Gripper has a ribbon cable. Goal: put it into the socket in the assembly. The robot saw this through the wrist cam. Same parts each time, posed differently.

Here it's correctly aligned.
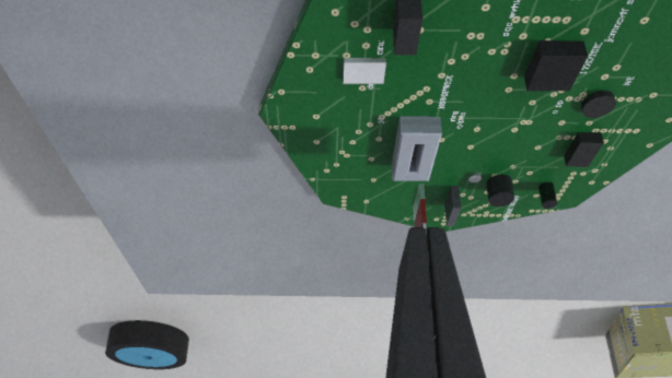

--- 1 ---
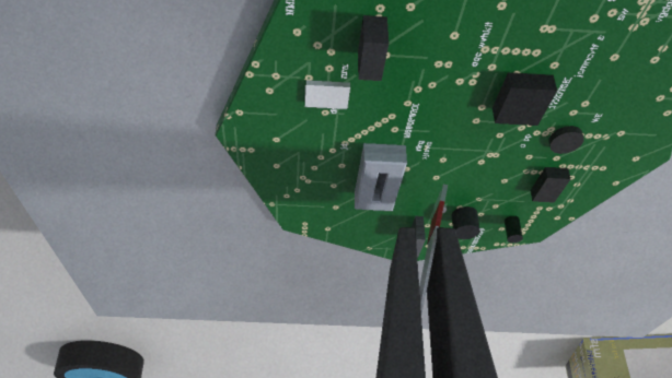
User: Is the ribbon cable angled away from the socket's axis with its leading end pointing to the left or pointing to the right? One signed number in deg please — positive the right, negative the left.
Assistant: 14

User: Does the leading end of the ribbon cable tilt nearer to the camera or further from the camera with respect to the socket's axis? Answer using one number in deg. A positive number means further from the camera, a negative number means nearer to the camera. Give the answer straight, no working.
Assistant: -5

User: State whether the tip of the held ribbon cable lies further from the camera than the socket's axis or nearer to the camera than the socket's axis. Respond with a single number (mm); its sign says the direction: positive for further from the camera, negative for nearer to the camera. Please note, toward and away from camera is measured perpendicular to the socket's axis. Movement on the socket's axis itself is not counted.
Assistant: 3

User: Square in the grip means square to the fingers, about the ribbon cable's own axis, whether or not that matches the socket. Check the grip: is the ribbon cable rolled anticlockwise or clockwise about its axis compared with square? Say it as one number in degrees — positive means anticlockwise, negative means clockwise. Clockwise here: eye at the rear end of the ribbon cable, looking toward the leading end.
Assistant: -1

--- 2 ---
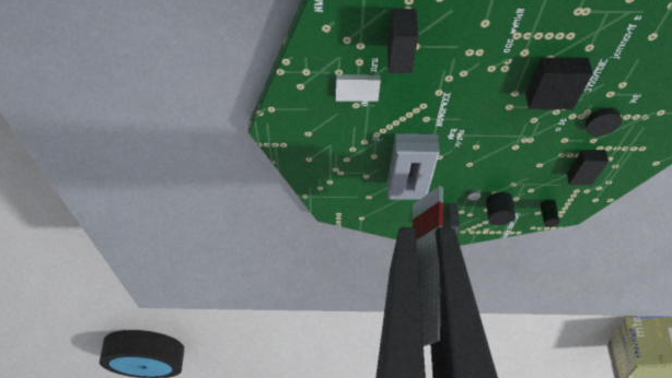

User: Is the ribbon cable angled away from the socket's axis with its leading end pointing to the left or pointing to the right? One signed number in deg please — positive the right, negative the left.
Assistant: 5

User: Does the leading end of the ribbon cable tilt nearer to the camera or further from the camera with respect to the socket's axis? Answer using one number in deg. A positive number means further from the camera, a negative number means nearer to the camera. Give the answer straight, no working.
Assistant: 1

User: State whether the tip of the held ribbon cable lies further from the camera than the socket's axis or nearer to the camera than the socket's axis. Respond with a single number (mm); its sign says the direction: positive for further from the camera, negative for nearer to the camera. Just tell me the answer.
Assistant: 3

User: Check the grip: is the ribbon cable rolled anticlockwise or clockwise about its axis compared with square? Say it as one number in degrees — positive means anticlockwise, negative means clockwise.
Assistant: -30

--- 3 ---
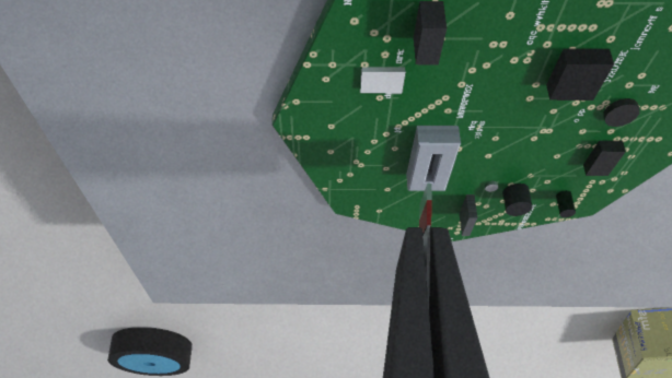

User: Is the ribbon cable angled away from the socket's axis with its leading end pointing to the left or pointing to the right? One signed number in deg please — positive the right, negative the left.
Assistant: 5

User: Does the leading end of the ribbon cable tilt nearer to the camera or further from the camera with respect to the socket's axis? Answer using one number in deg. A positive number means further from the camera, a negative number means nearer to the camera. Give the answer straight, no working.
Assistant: -4

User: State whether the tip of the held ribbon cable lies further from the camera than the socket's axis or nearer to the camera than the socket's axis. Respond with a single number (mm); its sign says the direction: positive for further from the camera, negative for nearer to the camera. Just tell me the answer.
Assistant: 0

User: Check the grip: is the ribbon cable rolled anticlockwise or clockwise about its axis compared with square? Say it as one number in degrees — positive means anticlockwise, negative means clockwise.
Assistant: -1

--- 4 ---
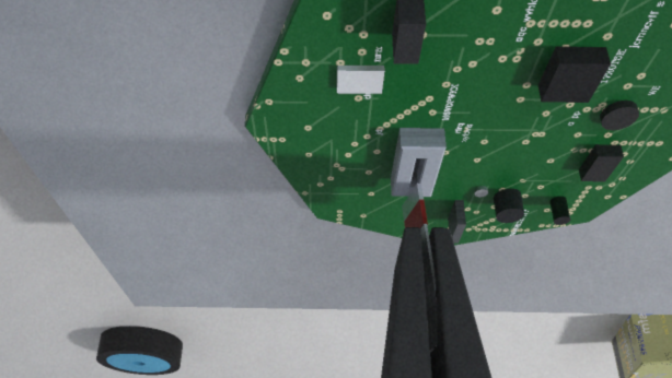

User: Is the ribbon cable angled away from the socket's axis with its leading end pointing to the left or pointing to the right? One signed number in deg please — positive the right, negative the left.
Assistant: -4

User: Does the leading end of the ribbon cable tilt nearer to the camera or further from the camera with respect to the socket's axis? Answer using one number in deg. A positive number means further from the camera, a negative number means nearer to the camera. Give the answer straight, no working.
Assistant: -1

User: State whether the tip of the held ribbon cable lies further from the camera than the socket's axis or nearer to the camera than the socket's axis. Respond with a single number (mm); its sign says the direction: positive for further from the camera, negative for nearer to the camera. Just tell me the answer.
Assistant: 7

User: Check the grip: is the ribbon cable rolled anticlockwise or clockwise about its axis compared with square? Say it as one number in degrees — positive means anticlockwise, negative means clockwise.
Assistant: -13
